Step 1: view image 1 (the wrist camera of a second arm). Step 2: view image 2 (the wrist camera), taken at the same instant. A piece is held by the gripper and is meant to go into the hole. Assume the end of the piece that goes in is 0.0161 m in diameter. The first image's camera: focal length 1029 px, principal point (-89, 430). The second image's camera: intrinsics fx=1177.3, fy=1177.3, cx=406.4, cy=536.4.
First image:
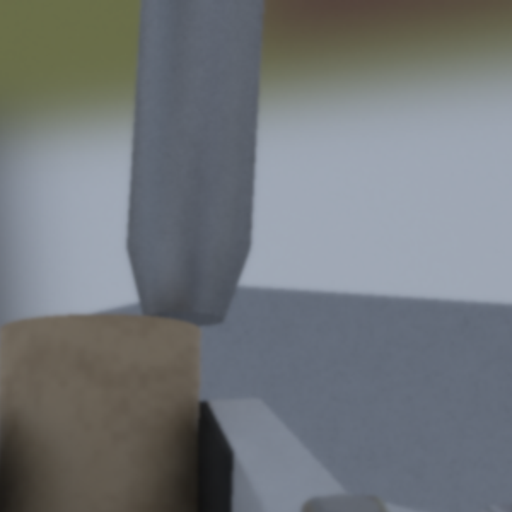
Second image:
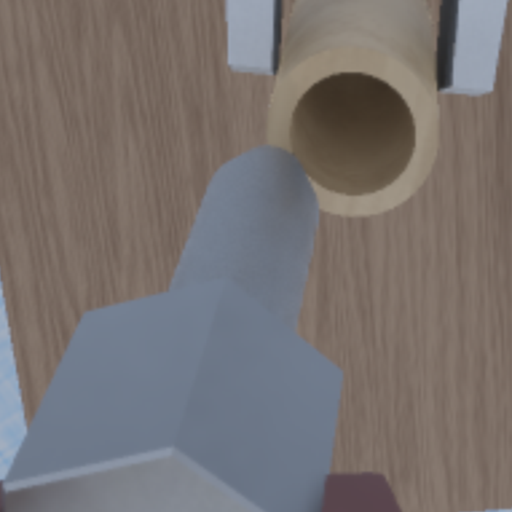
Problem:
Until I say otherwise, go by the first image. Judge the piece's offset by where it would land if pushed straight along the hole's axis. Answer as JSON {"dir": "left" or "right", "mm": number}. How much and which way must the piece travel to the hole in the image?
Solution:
{"dir": "left", "mm": 10.8}

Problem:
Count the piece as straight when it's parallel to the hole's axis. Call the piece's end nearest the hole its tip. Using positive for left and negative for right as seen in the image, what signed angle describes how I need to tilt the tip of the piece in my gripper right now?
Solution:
-2°

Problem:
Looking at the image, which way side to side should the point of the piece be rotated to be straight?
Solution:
Right

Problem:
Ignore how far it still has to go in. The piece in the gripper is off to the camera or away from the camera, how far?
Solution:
Away from the camera, 7.8 mm.

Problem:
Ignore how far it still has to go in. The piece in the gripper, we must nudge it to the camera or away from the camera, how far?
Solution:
To the camera, 7.8 mm.

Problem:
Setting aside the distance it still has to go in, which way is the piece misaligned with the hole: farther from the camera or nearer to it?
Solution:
Farther
